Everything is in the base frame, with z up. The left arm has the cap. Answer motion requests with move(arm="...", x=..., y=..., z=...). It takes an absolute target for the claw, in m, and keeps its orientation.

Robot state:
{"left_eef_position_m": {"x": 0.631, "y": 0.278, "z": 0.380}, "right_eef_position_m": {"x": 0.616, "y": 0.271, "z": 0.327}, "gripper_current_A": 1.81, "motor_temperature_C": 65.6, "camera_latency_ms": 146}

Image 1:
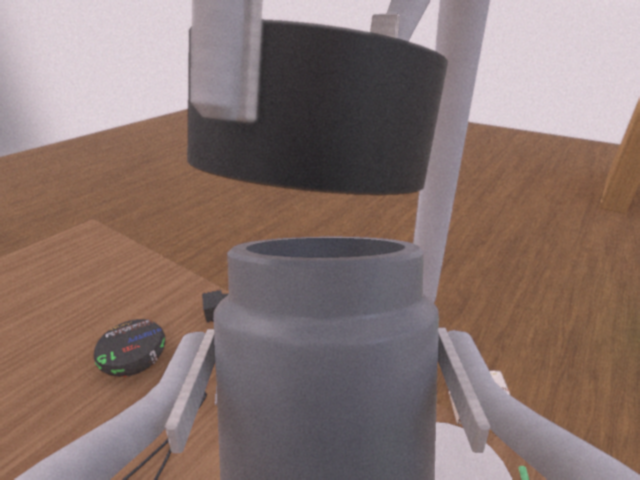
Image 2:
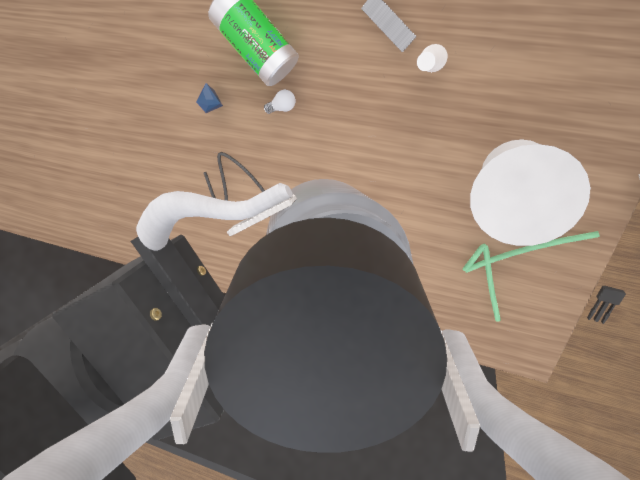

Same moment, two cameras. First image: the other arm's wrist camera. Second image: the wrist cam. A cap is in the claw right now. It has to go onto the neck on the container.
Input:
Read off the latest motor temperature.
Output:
65.6 C
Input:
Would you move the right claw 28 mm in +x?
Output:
move(arm="right", x=0.644, y=0.271, z=0.327)
